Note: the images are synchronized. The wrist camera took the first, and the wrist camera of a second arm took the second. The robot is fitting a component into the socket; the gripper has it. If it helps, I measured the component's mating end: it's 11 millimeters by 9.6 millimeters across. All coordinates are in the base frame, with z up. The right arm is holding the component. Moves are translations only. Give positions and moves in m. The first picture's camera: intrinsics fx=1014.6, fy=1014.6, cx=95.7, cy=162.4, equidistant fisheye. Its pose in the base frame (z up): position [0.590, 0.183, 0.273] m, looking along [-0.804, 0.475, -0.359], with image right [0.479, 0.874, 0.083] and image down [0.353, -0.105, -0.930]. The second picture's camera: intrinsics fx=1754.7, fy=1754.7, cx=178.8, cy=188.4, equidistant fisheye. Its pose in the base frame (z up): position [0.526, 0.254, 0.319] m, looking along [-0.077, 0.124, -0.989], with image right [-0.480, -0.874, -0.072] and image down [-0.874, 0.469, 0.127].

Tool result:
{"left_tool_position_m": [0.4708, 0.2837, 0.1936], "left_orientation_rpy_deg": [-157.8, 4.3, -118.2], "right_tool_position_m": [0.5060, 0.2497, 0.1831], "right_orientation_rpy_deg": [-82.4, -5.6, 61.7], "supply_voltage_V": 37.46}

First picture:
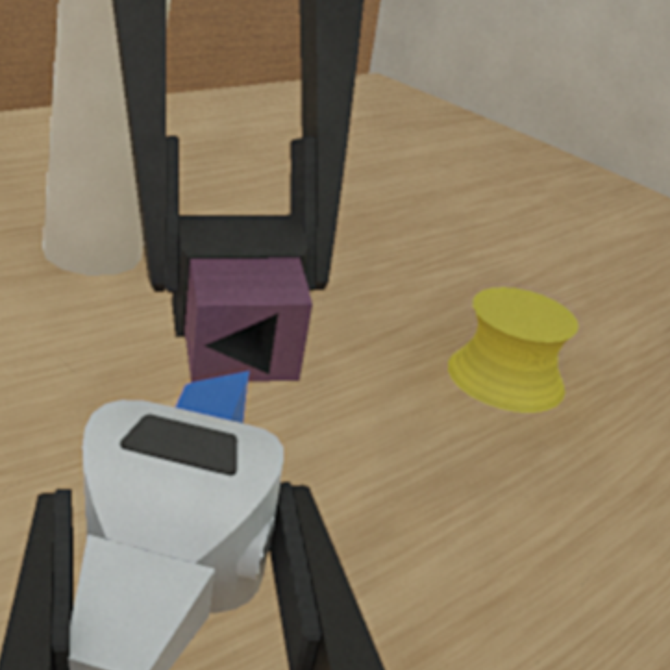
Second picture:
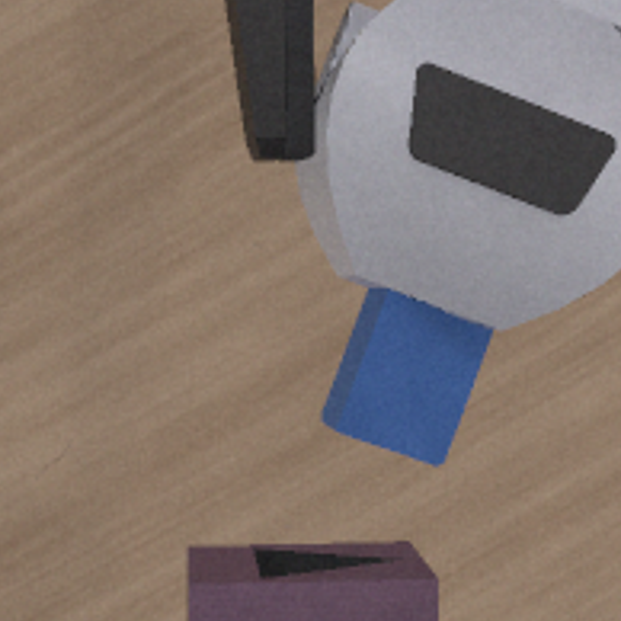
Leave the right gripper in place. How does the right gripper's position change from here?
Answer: [0.0000, 0.0000, 0.0000]
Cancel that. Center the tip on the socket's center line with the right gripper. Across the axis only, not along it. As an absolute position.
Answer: [0.5084, 0.2536, 0.1850]
